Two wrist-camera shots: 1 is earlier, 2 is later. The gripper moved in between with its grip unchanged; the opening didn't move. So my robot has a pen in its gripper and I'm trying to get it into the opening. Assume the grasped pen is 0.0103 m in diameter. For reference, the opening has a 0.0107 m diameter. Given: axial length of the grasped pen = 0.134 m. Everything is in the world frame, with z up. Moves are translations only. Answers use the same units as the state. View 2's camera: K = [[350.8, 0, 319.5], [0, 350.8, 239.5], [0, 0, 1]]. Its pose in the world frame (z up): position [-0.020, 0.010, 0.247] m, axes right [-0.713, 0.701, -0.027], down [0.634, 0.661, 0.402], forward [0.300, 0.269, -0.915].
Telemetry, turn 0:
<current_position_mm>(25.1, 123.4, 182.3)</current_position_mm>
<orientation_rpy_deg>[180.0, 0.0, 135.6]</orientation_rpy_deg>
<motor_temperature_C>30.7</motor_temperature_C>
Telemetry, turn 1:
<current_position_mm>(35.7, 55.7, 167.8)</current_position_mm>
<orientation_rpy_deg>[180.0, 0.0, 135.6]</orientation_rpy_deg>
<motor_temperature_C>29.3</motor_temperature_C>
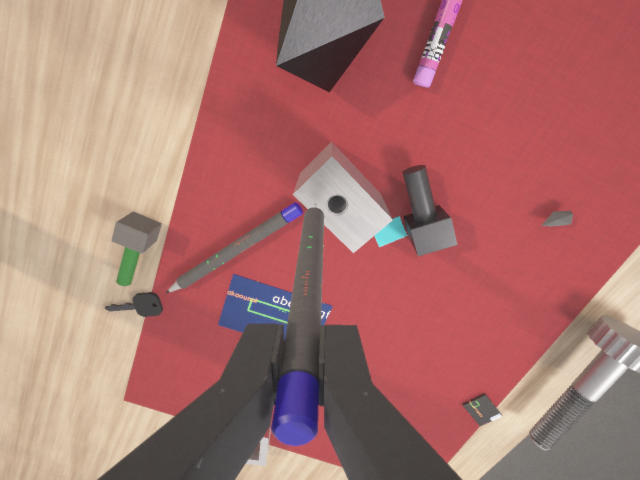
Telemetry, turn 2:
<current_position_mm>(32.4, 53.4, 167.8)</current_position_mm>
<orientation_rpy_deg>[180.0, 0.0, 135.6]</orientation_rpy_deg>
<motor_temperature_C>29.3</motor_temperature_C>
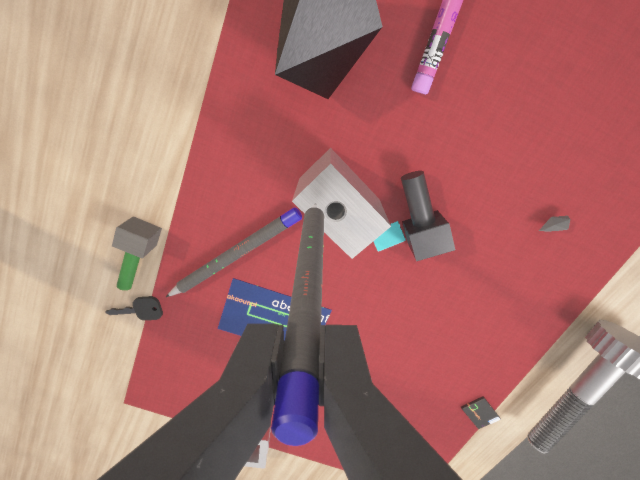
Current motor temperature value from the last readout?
29.3 C
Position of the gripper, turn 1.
(35.7, 55.7, 167.8)
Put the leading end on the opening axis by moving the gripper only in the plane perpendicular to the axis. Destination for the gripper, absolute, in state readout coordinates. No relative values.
(28.9, 66.2, 167.8)
